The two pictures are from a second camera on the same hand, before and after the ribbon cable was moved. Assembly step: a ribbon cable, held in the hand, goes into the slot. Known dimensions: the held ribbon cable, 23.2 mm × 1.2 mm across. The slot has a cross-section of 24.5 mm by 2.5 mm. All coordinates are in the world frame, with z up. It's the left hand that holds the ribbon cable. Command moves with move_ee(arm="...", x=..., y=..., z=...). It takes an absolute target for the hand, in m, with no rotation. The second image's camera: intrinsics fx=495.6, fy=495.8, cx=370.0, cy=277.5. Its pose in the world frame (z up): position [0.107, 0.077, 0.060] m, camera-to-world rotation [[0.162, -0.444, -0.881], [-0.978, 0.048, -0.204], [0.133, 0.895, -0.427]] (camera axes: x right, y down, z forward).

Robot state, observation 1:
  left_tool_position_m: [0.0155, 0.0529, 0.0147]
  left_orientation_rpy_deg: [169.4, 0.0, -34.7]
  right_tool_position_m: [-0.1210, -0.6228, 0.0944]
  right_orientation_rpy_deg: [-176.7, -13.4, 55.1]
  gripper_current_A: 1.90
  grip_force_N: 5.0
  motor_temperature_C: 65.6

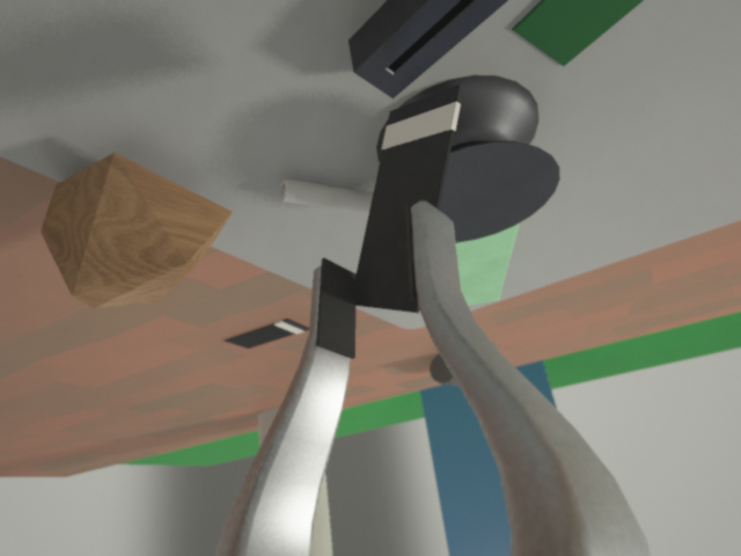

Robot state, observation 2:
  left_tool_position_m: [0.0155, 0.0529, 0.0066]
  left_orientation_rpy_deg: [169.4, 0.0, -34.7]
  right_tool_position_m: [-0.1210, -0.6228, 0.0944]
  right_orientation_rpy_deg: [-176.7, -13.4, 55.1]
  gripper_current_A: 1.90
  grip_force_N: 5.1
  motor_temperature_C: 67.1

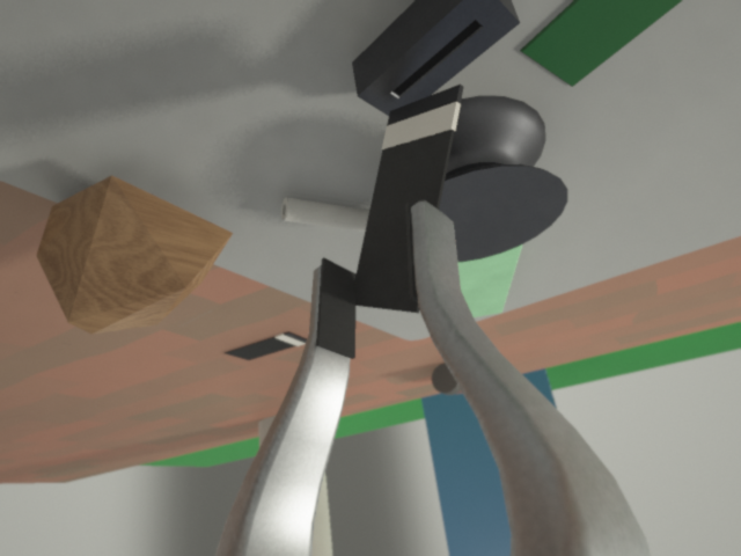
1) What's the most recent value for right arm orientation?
[-176.7, -13.4, 55.1]
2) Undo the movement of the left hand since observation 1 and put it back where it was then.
move_ee(arm="left", x=0.0155, y=0.0529, z=0.0147)
